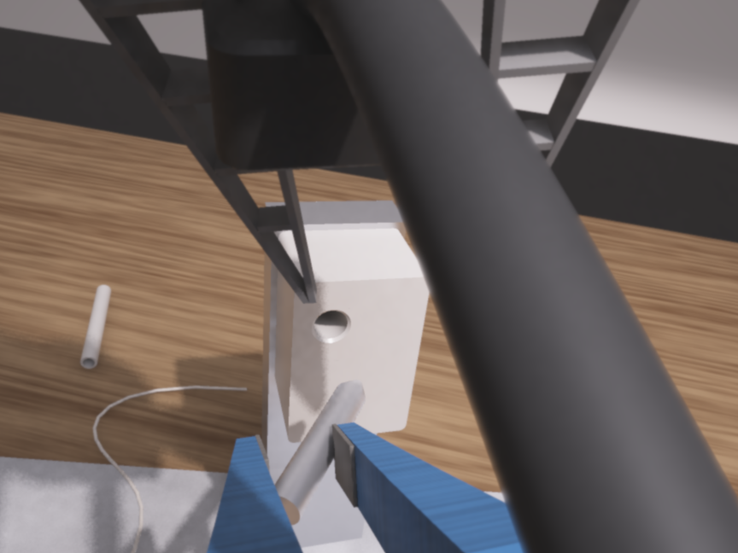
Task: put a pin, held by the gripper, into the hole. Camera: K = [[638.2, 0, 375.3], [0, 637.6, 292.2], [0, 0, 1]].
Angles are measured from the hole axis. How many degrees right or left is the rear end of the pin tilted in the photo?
32° left.
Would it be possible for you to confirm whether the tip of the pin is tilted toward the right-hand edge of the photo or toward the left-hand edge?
It is tilted toward the right-hand edge.
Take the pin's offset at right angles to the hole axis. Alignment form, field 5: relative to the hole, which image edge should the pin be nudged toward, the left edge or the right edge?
Left edge
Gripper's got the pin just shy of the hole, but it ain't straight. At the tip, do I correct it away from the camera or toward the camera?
Toward
